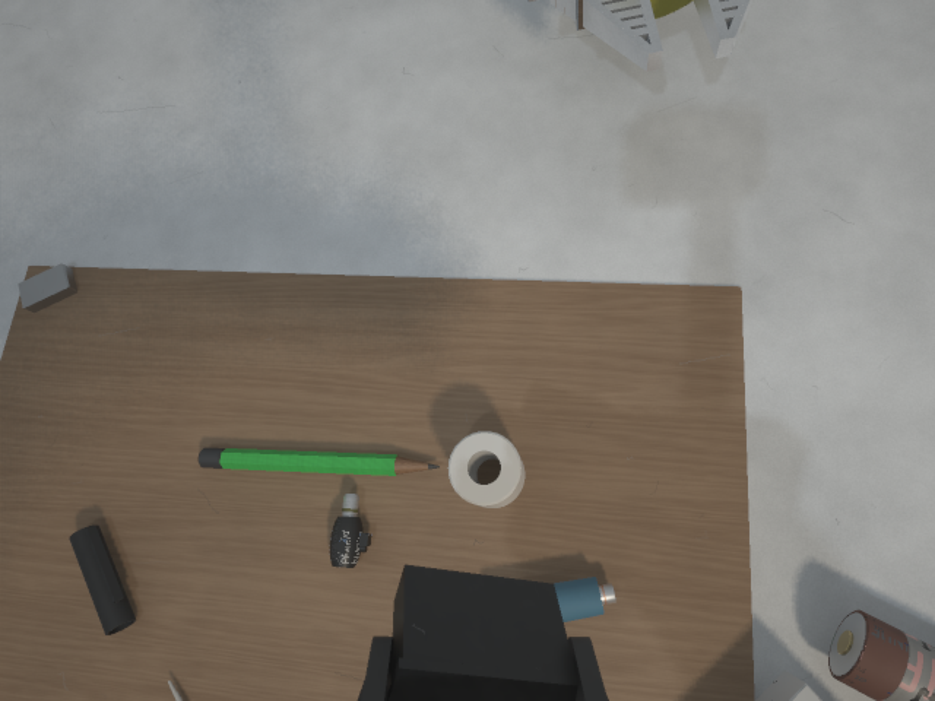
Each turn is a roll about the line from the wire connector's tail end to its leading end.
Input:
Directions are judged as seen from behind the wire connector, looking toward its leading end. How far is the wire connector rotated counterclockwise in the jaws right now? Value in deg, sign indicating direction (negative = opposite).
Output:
-13
